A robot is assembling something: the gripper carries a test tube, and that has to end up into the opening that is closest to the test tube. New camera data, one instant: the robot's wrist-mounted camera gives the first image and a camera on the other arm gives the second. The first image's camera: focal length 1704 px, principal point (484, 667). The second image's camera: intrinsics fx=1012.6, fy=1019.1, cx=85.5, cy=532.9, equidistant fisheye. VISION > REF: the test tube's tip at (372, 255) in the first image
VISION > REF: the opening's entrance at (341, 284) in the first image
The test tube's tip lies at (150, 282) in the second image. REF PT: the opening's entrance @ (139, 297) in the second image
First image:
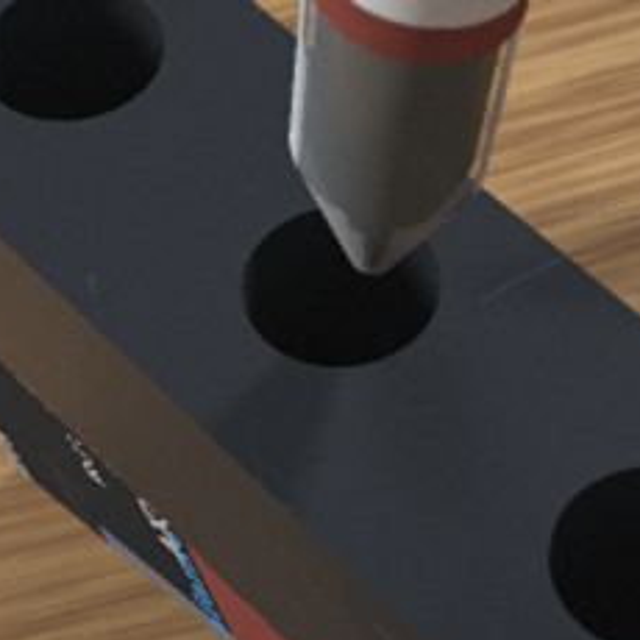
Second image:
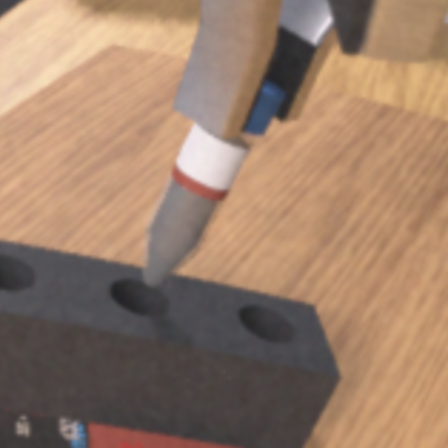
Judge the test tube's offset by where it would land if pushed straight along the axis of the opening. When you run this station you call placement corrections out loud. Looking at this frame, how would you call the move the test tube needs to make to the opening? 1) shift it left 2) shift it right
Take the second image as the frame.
1
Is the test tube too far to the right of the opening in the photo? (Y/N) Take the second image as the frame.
Y
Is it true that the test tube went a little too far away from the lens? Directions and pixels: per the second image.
Yes
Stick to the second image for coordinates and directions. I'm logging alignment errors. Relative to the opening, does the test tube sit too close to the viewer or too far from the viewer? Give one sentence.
It sits too far from the viewer.
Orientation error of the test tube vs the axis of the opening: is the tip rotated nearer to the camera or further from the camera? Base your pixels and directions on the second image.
nearer
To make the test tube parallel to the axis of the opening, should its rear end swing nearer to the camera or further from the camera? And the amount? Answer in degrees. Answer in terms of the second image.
8° nearer
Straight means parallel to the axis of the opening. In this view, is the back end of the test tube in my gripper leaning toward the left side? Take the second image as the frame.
No
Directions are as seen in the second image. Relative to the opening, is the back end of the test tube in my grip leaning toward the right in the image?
Yes
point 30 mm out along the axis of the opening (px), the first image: (314, 59)
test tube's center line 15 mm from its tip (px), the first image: (389, 151)
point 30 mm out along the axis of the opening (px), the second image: (169, 217)
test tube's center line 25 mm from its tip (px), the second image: (183, 214)
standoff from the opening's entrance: 4.6 mm
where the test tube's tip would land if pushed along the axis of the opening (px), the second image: (146, 294)
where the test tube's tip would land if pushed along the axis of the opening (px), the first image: (375, 285)
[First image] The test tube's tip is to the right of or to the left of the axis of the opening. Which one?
right
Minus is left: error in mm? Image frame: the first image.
3.3 mm
